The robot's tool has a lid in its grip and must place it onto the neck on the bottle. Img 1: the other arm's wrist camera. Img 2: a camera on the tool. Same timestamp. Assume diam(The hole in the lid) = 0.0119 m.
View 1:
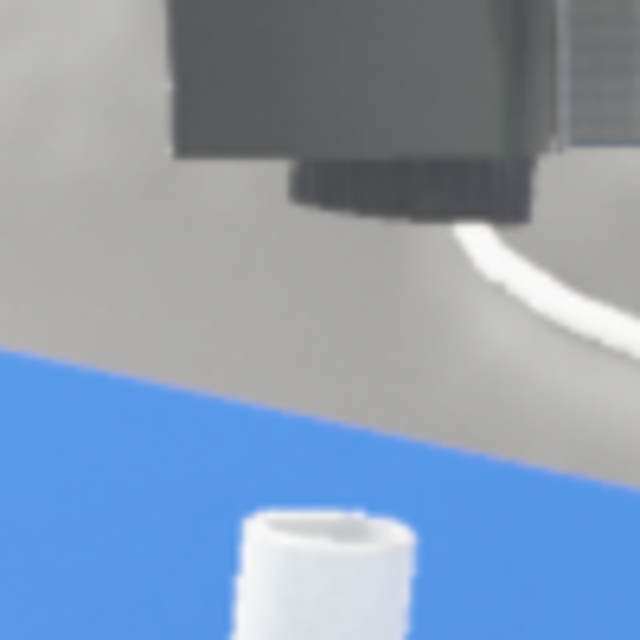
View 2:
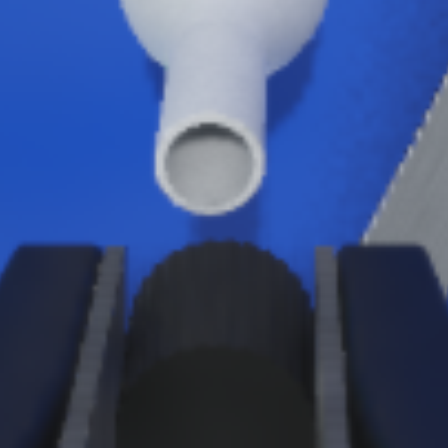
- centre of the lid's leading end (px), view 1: [408, 211]
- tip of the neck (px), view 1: [331, 528]
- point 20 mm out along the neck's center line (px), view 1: [364, 212]
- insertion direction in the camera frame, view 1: [-0.11, 0.99, 0.00]
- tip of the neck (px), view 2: [209, 164]
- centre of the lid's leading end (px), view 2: [222, 323]
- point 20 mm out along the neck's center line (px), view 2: [198, 297]
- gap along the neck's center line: 20 mm
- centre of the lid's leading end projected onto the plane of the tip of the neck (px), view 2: [229, 185]
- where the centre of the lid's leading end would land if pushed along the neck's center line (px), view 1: [375, 528]
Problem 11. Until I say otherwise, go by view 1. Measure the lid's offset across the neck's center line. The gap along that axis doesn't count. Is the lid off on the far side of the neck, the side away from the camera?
Yes
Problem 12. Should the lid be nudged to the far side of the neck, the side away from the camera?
No
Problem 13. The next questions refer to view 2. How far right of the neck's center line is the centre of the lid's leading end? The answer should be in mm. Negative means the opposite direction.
2
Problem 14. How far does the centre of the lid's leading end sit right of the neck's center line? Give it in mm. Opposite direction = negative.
2
